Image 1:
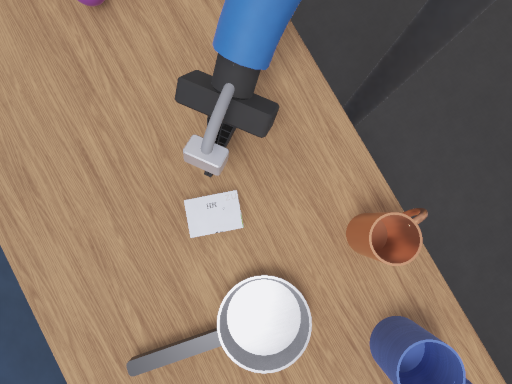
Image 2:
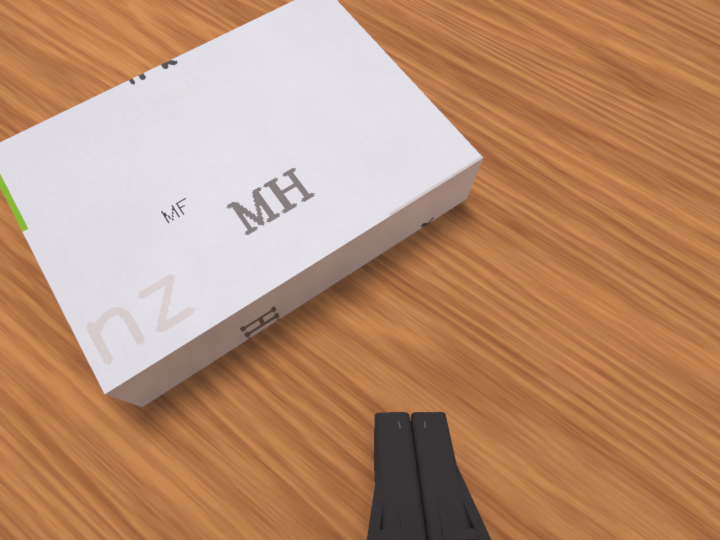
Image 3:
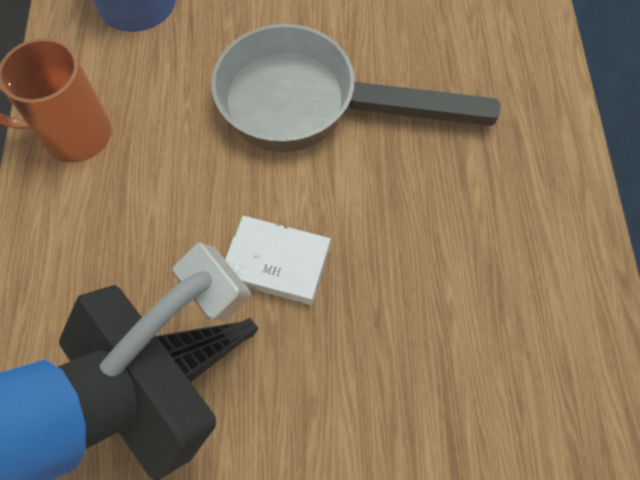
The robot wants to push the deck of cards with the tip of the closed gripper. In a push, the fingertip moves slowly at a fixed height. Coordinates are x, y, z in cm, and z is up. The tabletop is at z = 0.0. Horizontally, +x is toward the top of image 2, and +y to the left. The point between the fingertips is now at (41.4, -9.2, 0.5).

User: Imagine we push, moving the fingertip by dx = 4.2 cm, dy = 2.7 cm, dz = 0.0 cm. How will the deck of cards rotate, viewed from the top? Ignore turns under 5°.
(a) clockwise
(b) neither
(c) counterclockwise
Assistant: b

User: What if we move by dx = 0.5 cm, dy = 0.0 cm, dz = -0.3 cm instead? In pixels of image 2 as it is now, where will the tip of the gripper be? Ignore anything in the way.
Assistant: (406, 407)

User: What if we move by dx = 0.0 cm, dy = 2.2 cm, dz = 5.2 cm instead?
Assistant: (221, 388)

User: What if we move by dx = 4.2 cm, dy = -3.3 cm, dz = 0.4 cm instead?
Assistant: (562, 221)
